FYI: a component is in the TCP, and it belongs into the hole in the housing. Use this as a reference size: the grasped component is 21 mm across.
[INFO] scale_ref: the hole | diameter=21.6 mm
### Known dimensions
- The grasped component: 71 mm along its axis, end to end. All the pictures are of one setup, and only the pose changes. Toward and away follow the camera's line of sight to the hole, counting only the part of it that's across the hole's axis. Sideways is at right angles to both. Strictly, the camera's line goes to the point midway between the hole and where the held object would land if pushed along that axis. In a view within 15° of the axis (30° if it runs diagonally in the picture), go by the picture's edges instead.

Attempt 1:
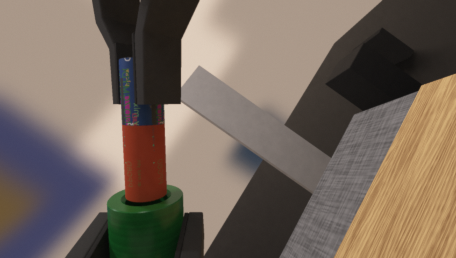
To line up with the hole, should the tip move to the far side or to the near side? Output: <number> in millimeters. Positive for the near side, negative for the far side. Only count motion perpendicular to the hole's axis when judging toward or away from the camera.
0.0

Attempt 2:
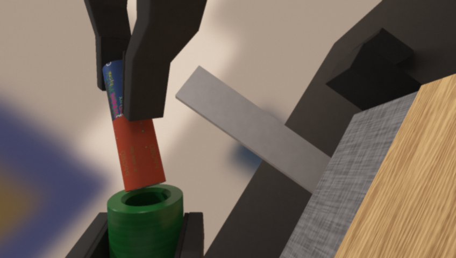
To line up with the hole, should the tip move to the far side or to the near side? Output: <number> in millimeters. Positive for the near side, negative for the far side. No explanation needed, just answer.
-0.2

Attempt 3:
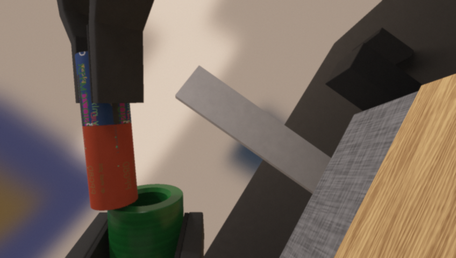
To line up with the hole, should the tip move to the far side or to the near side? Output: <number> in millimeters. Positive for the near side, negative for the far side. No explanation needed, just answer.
-5.7

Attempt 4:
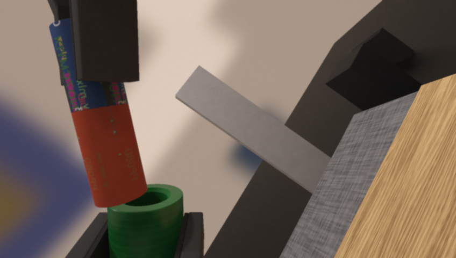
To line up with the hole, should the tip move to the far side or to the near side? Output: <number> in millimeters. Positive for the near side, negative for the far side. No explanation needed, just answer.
-22.5

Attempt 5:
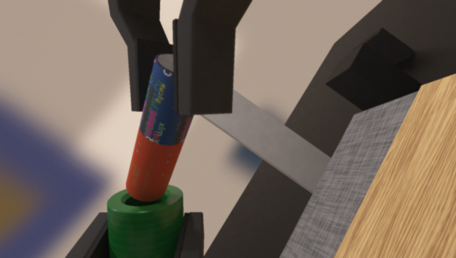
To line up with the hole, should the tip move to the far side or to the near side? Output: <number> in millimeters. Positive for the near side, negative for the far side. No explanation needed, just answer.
-0.1

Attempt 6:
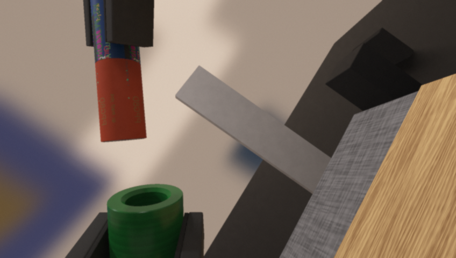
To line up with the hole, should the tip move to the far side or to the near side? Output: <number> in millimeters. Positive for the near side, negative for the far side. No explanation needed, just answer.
-2.4

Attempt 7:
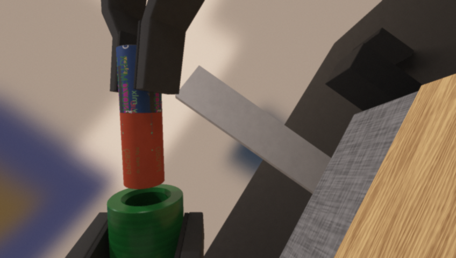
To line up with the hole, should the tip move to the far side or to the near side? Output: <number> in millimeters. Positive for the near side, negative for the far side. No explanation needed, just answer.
2.6
